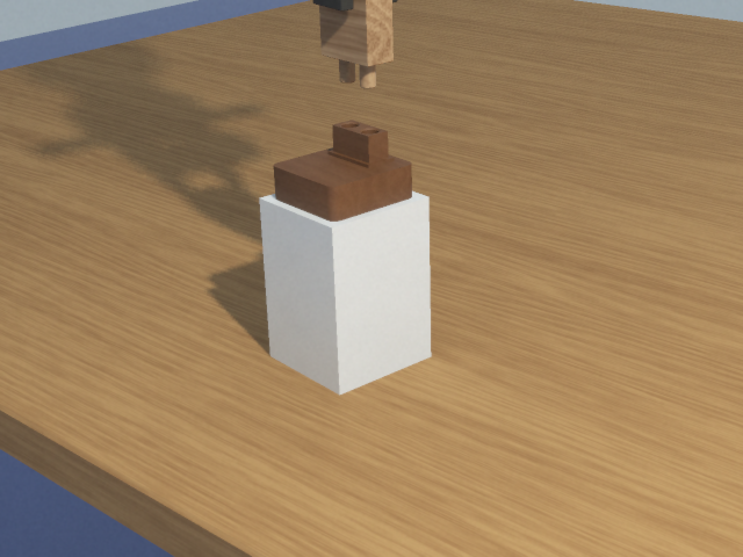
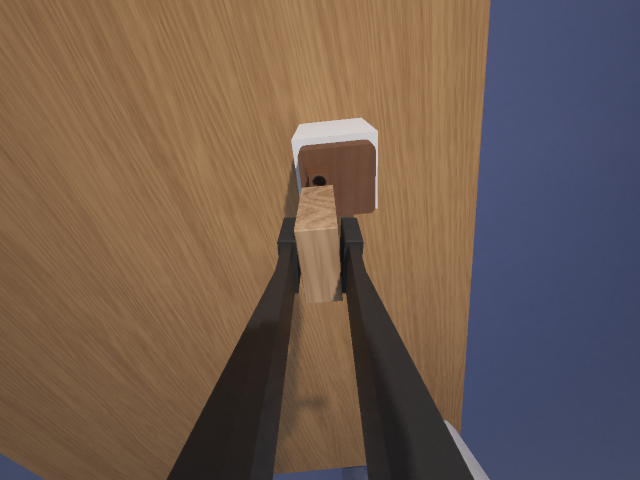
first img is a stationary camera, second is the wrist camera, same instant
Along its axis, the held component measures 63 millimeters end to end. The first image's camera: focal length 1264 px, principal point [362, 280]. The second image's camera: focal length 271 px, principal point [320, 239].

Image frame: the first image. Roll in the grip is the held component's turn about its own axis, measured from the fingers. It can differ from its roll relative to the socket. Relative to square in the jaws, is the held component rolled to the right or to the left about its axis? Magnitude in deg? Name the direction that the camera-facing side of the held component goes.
right, 6 degrees
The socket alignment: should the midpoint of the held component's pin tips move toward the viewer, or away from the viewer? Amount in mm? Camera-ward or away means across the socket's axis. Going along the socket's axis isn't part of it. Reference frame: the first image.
away, 0.2 mm
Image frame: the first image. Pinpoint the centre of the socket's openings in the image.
[359, 127]
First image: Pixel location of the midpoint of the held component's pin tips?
[357, 84]
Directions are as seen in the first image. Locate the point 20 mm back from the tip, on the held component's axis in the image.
[356, 45]
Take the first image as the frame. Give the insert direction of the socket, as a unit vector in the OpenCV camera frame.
[0.03, 0.92, 0.39]
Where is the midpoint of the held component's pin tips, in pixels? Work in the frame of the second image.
[320, 208]
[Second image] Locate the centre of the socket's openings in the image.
[320, 194]
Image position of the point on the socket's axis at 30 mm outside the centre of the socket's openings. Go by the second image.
[320, 212]
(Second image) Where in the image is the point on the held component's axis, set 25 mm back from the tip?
[320, 226]
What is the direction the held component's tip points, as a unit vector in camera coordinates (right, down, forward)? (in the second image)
[0.00, -0.50, 0.87]
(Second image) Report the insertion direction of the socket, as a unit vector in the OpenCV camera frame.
[0.00, -0.50, 0.87]
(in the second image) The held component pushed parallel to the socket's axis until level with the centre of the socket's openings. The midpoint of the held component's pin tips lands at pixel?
[320, 194]
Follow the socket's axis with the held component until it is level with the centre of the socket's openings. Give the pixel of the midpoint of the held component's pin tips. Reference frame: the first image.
[359, 128]
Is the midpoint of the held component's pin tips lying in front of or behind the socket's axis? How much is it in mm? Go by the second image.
0.0 mm
